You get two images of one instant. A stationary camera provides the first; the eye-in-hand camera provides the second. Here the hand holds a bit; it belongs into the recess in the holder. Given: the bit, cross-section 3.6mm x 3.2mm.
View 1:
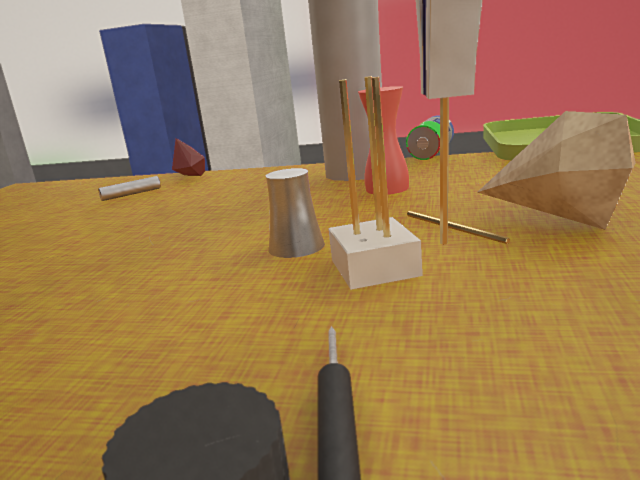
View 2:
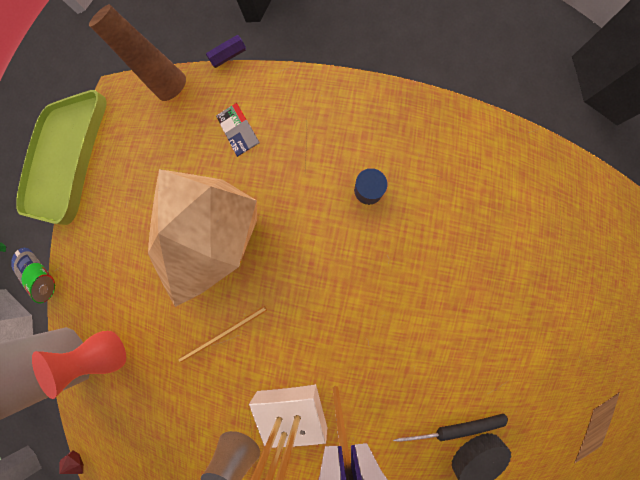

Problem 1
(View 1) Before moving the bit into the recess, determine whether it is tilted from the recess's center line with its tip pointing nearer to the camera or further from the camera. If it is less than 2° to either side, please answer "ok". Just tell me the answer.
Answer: further
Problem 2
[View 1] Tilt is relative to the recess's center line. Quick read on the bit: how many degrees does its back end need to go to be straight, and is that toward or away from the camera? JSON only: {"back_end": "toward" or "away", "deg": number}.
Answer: {"back_end": "away", "deg": 4}
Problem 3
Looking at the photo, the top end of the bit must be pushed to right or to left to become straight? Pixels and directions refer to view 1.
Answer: left
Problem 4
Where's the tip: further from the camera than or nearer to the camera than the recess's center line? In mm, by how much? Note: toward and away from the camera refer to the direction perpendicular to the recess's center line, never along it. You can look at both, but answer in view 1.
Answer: nearer, 15.9 mm
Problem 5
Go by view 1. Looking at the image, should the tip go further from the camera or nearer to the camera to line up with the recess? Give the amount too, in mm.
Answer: further, 15.9 mm
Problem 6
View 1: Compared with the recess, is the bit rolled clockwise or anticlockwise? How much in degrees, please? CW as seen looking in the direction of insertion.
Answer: Can't tell exactly from this view: probably between 22° clockwise and 18° anticlockwise. A closer look or another angle would help.
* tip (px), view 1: (443, 243)
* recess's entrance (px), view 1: (363, 240)
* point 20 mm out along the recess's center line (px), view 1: (359, 201)
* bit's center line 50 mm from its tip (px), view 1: (444, 134)
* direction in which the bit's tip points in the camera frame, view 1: [0.09, 0.91, 0.41]
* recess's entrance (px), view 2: (302, 432)
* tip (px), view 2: (335, 388)
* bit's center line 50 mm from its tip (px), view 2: (342, 439)
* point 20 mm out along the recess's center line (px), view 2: (297, 452)
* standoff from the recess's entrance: 1.7 mm
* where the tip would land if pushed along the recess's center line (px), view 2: (335, 386)
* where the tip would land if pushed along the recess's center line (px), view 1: (443, 246)
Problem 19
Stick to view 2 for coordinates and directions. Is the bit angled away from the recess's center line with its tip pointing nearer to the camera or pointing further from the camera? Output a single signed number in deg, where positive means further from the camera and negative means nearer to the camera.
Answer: 2
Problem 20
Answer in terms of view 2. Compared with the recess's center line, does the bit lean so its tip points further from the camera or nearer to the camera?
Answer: further
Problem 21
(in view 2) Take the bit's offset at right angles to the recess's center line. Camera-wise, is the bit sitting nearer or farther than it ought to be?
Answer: nearer
